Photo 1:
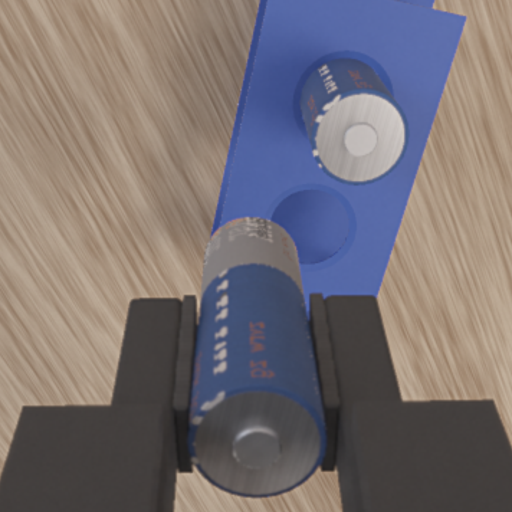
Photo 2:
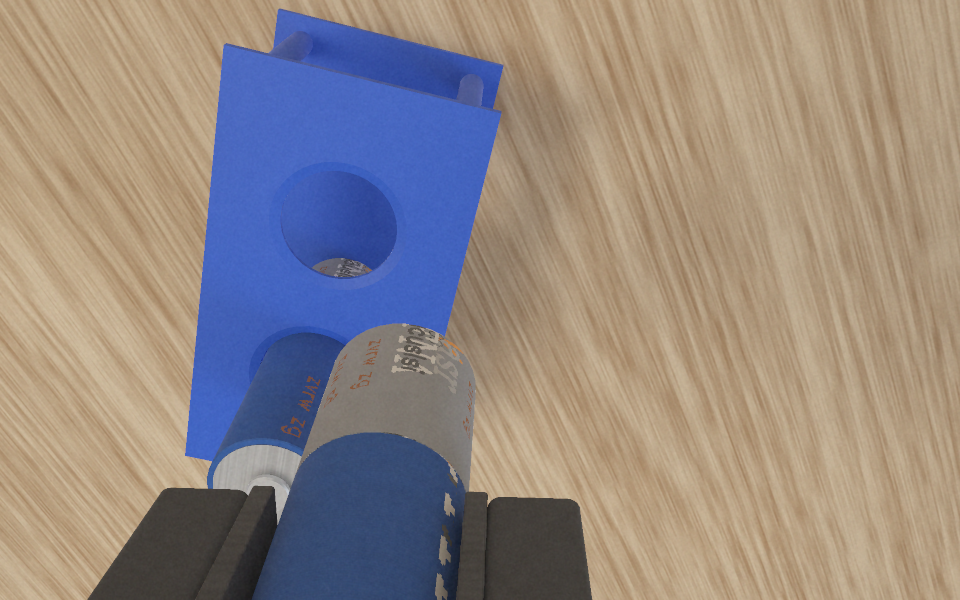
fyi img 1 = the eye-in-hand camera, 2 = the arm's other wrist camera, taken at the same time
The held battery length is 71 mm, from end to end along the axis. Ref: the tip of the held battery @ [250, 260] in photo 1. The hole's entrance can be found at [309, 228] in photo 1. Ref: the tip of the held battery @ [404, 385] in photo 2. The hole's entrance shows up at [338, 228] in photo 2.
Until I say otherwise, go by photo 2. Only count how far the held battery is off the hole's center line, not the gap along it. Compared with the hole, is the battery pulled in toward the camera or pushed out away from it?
Pushed out
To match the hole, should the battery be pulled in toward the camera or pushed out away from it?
Pulled in
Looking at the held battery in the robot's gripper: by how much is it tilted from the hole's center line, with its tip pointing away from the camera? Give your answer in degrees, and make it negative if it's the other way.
0
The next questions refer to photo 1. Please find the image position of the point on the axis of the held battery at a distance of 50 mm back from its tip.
[254, 376]
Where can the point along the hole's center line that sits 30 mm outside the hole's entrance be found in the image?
[319, 274]
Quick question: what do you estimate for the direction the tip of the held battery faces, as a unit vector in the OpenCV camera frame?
[0.00, -0.47, 0.88]
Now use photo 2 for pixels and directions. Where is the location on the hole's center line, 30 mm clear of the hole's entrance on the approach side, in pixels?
[302, 305]
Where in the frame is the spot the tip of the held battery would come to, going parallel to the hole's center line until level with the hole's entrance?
[427, 269]
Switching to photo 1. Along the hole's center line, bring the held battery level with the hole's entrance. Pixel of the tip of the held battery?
[248, 201]
